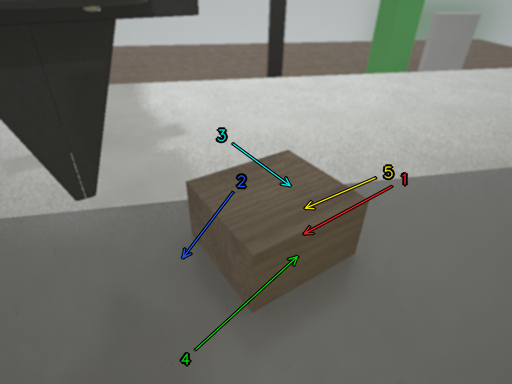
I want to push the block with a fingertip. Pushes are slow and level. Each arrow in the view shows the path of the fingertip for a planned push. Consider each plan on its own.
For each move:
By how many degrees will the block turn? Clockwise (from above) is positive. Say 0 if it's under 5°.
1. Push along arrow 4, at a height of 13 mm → -34
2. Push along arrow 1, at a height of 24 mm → 35
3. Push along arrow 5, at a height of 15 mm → 0
